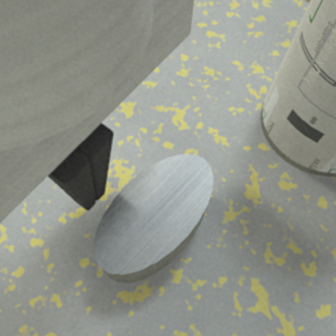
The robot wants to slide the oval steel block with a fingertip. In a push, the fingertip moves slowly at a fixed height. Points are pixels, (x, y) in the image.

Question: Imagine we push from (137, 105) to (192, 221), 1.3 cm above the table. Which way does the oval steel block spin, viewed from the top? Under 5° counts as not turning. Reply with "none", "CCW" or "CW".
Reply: CW
